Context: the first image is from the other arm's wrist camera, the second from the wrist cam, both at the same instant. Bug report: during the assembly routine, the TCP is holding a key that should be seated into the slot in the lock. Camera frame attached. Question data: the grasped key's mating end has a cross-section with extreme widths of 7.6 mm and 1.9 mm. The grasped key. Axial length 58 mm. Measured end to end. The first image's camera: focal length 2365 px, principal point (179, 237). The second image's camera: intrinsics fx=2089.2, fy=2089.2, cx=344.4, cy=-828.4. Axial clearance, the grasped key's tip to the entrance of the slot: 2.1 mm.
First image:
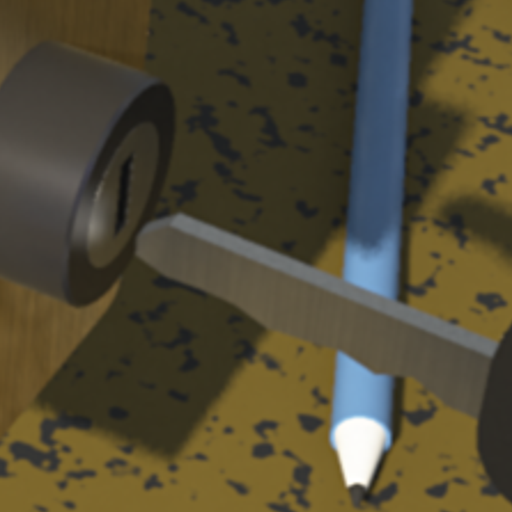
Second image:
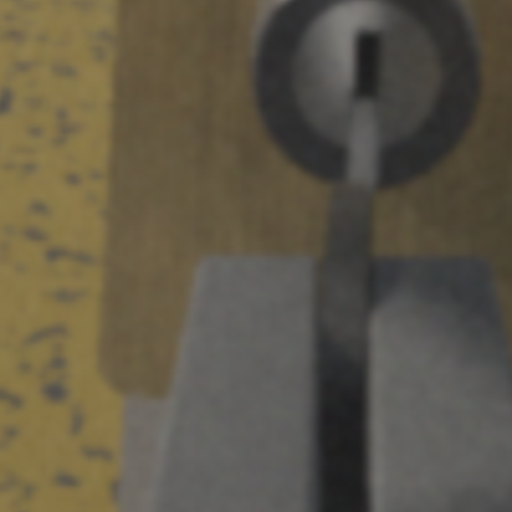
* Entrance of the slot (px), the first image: (123, 195)
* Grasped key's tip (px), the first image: (141, 239)
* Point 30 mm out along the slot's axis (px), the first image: (442, 313)
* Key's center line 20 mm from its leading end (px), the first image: (345, 323)
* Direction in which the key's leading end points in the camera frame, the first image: [-0.88, -0.36, 0.32]
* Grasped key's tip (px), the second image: (366, 130)
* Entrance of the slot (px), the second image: (366, 74)
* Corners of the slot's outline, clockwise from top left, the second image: (354, 28), (382, 29), (378, 121), (350, 119)
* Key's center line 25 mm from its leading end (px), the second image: (357, 257)
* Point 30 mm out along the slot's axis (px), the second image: (373, 220)
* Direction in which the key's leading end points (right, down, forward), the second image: [0.04, 0.05, 1.00]
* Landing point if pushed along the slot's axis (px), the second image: (365, 120)
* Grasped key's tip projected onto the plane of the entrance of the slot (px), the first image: (120, 231)
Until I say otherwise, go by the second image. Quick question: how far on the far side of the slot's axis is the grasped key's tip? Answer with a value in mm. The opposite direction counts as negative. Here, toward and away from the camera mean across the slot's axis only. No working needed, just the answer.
4.2
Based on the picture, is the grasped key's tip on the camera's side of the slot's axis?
No
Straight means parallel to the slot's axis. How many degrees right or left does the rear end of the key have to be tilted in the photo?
2° right.
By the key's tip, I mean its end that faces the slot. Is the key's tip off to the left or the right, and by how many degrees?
The right, 2°
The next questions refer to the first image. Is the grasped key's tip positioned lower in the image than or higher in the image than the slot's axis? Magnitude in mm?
3.1 mm lower
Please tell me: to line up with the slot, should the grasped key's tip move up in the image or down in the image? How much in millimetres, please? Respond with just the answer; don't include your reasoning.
3.1 mm up
